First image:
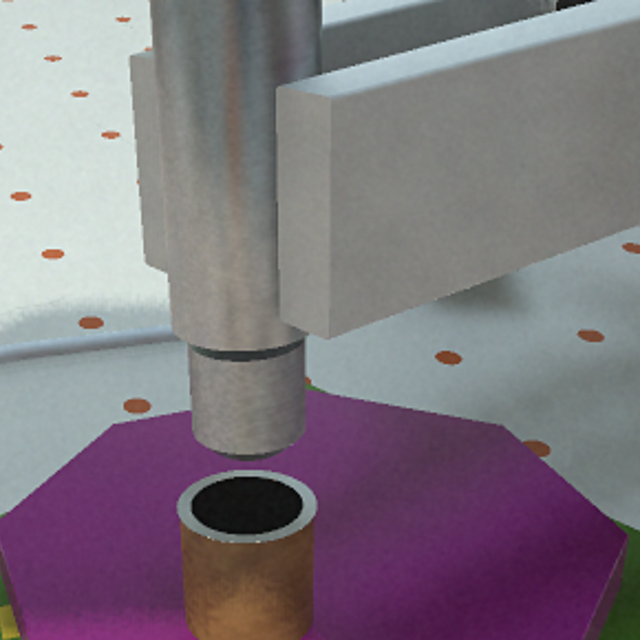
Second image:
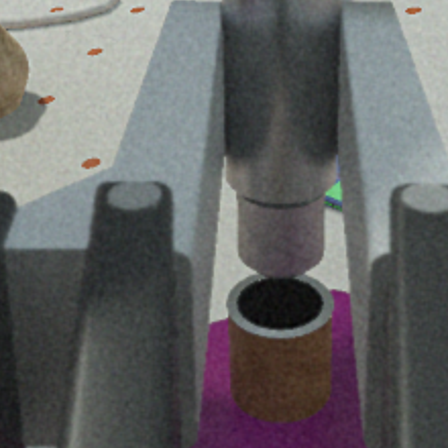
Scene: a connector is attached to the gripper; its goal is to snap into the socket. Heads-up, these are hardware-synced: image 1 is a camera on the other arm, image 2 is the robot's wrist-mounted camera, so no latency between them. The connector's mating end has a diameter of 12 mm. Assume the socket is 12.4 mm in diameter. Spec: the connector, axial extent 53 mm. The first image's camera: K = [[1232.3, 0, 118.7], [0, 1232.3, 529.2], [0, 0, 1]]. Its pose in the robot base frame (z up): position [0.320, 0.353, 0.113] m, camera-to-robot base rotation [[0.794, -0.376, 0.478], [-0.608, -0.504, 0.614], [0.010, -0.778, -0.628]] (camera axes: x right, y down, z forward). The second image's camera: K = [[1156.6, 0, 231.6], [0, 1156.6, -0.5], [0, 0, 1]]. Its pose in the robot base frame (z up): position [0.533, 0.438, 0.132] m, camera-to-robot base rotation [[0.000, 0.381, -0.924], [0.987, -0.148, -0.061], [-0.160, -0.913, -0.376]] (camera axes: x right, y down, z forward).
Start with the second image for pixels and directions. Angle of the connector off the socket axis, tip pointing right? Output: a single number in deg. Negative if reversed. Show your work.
Tip at (280, 261)
30 mm back along its center line: (281, 66)
If it were straight, that would be at (279, 67)
The difference has a component of 1.7 px right
At about 7.73 px/mm, that's 1.7 / 7.73 = 0.2 mm
Its tail end leans asin(0.2 / 30) = 0° that way
Answer: 0
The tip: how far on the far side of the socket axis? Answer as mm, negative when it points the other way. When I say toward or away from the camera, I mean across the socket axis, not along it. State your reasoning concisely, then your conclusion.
The second image: tip at (280, 261), socket at (279, 302)
The first image: tip at (249, 441), socket at (246, 504)
Let g be the gap along the axis, d the offset away from the second image's camera, and s the offset to the right in the second image
s ≈ 0.2 mm
In the second image it looks 5.6 mm out along the axis: 0.8 g + 0.6 d = 5.6
In the first image it looks 6.8 mm out along the axis: 0.85 g - 0.33 d + 0.4 s = 6.8
Solving: g = 7.6 mm, d = -0.8 mm
Answer: -0.8
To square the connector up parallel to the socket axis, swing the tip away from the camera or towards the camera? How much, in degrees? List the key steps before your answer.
If it were straight, the connector would be seen about 55° from end-on
It's seen about 55° from end-on
Its tail end leans 55 - 55 = 0°
Answer: 0°
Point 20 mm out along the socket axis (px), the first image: (243, 336)
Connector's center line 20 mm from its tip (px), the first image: (243, 263)
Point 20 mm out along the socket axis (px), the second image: (279, 181)
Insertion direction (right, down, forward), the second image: [0.02, 0.92, 0.38]
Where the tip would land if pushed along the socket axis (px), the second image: (281, 306)
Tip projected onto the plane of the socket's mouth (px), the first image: (250, 502)
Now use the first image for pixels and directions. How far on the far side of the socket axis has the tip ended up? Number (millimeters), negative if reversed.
0.6
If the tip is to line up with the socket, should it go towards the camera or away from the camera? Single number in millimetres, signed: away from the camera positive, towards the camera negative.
-0.6
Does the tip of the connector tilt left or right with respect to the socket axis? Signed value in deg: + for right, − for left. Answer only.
1
